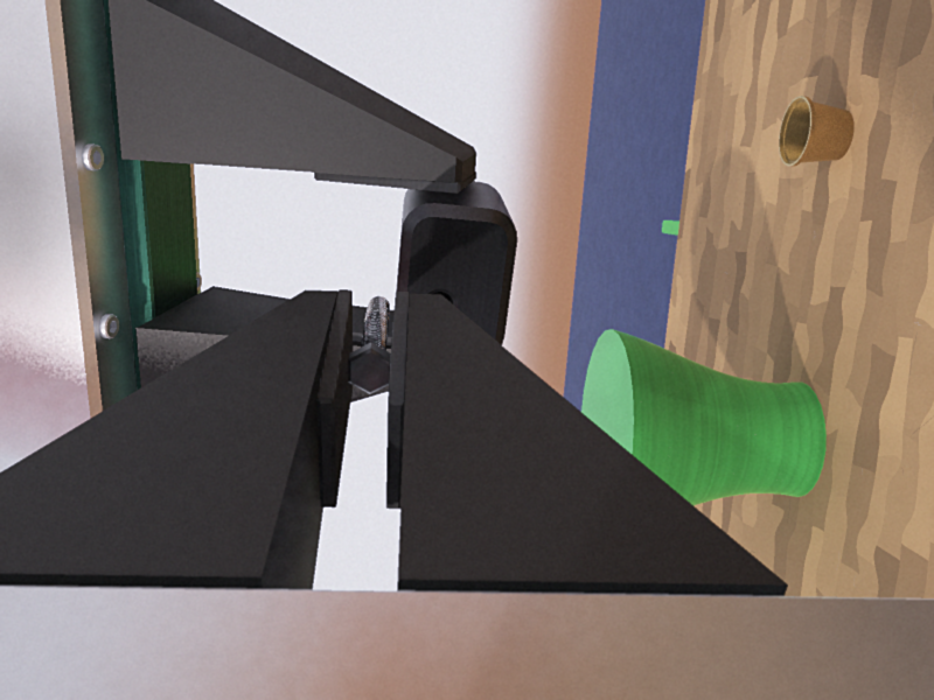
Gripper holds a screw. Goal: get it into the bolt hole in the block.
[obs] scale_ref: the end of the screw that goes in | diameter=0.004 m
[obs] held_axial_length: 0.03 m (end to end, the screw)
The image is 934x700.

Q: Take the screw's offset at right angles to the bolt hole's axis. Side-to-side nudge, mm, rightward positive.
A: 11 mm
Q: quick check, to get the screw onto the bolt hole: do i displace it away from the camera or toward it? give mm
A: away from the camera, 1 mm
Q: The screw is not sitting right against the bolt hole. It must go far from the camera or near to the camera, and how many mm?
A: Far from the camera, by 1 mm.
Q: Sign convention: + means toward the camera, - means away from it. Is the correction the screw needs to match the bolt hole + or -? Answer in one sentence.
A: The correction is -.
